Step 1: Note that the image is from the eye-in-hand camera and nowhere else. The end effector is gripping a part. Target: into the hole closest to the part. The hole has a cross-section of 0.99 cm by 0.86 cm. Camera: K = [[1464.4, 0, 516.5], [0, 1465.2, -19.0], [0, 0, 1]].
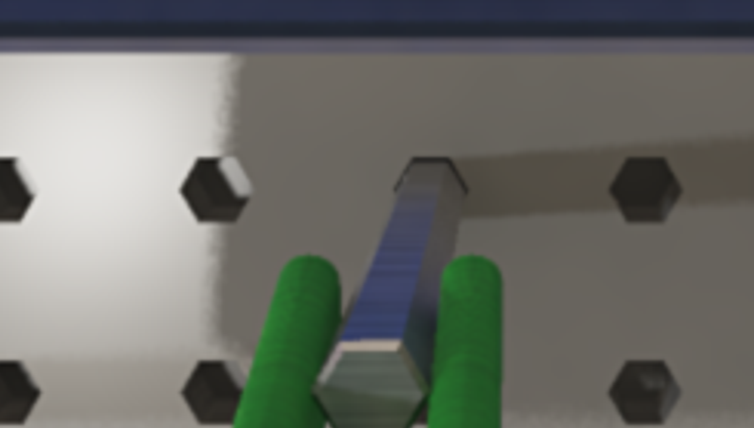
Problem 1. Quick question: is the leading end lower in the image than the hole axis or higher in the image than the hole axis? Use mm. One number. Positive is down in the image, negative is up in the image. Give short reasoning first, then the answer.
Leading end at (430, 190), hole at (430, 190)
Gap along the axis ≈ 0.2 mm
Pushed straight in, it lands at (430, 190)
Its miss has a component of 0.2 px down in the image
Scale that way ≈ 7.6 px/mm
Offset = 0.2 / 7.6 = 0.0 mm
=> 0.0

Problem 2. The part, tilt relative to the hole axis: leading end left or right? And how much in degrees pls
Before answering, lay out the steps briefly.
Leading end at (430, 190)
50 mm back along its center line: (403, 283)
If it were straight, that would be at (399, 283)
The difference has a component of 3.5 px right
At about 10.35 px/mm, that's 3.5 / 10.35 = 0.3 mm
Its tail end leans asin(0.3 / 50) = 0° that way
=> 0°

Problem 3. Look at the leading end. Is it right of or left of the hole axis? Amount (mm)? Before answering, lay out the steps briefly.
Leading end at (430, 190), hole at (430, 190)
Gap along the axis ≈ 0.2 mm
Pushed straight in, it lands at (430, 190)
Its miss has a component of 0.6 px left
Scale that way ≈ 7.64 px/mm
Offset = 0.6 / 7.64 = 0.1 mm
=> left, 0.1 mm

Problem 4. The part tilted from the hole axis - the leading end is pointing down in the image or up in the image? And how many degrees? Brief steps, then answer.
Leading end at (430, 190)
50 mm back along its center line: (403, 283)
If it were straight, that would be at (399, 283)
The difference has a component of 0.1 px up in the image
At about 10.27 px/mm, that's 0.1 / 10.27 = 0.0 mm
Its tail end leans asin(0.0 / 50) = 0° that way
=> 0°
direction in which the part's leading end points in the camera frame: [-0.01, -0.04, 1.00]
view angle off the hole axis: 11°
